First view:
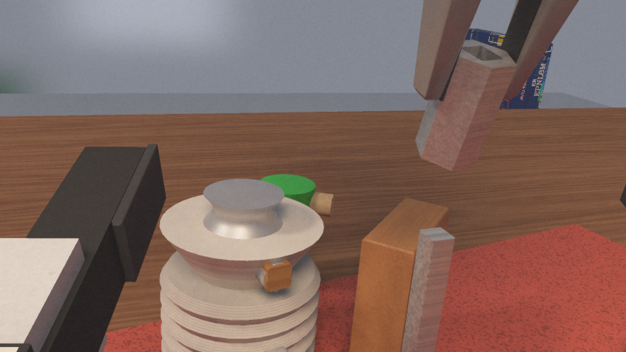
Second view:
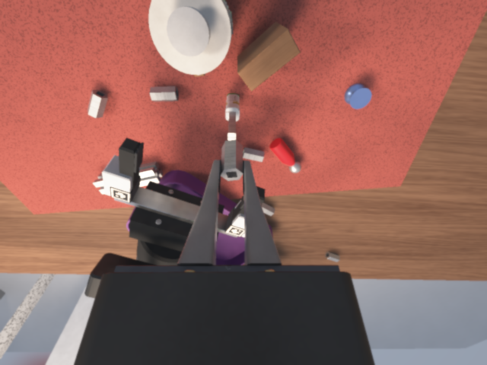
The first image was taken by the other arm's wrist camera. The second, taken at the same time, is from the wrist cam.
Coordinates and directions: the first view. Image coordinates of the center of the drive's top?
x=437, y=234
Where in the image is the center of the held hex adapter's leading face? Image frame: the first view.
x=444, y=153
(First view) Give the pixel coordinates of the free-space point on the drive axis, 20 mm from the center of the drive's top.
x=450, y=155
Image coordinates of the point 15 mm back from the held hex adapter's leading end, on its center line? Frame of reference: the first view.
x=465, y=97
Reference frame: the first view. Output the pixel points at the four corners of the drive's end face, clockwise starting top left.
x=419, y=229, x=440, y=227, x=455, y=238, x=433, y=241
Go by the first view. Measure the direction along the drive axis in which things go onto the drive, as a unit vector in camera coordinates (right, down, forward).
[-0.07, 0.94, 0.34]
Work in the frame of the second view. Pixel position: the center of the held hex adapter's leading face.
x=232, y=146
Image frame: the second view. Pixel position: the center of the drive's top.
x=231, y=136
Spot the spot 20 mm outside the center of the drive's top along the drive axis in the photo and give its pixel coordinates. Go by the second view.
x=231, y=150
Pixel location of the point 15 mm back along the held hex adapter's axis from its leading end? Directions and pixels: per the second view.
x=232, y=162
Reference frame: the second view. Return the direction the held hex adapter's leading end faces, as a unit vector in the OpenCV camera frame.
[-0.02, -0.83, 0.56]
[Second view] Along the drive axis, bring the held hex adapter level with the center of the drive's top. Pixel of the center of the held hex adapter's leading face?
x=232, y=133
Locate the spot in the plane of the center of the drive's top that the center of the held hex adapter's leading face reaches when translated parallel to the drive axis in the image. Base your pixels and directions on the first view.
x=432, y=229
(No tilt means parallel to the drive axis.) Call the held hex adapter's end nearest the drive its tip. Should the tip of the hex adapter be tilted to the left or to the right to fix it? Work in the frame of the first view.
The tip should be tilted to the right.
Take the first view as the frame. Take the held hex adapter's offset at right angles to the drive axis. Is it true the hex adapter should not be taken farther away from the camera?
Yes
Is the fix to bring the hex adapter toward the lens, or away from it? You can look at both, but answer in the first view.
Toward the lens, 2.4 mm.
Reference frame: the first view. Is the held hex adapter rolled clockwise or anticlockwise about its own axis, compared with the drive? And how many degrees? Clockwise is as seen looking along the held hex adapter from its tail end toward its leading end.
11 deg anticlockwise
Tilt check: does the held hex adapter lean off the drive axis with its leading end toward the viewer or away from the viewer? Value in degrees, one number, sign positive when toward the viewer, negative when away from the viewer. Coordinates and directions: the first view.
-13
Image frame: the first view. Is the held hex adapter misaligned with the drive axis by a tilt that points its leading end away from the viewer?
Yes
